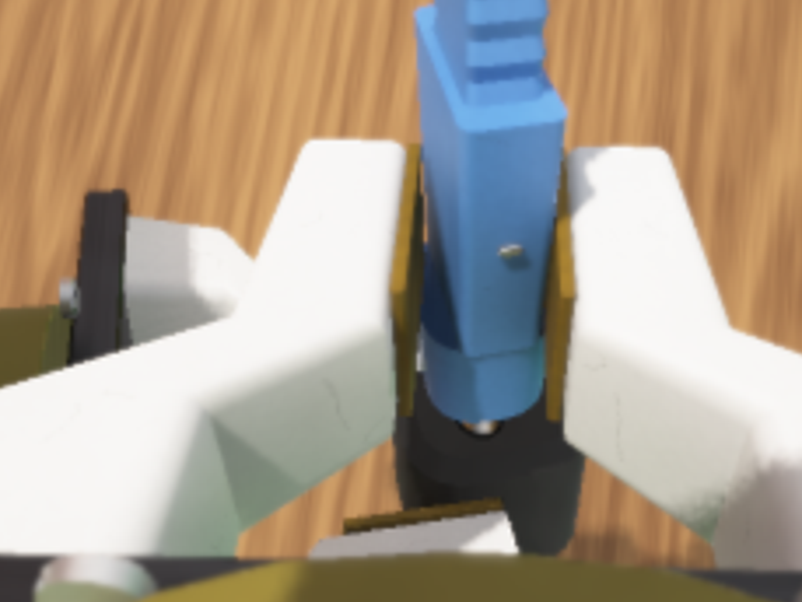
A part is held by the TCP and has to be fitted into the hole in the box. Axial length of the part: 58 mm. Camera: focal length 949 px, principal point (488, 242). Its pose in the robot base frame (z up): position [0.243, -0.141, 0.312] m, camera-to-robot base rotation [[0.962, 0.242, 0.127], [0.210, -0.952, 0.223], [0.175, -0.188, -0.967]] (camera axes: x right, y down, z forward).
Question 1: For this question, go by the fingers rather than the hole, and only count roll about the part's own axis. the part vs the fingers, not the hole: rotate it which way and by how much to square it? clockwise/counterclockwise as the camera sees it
clockwise, 15°
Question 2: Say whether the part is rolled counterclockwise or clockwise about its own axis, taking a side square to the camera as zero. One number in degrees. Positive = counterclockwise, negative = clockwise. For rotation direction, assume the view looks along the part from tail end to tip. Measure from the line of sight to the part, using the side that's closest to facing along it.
15
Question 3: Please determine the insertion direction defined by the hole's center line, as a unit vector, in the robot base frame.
[0.25, -0.57, -0.79]
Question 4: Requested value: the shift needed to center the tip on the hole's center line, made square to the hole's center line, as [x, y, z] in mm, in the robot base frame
[-0.4, 5.5, -4.1]
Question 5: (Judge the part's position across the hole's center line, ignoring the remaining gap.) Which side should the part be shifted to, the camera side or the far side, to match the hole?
The far side, 6.8 mm.
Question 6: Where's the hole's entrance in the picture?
(477, 408)
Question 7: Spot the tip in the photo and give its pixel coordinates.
(477, 401)
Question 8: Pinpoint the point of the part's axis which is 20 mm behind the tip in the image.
(480, 269)
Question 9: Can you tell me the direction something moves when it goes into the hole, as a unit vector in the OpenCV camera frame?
[-0.02, 0.75, 0.67]
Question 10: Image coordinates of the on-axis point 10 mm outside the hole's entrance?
(478, 353)
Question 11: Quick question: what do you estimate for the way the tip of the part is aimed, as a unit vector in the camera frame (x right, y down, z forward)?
[-0.02, 0.74, 0.67]
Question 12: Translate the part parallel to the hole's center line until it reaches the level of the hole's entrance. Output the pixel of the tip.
(476, 455)
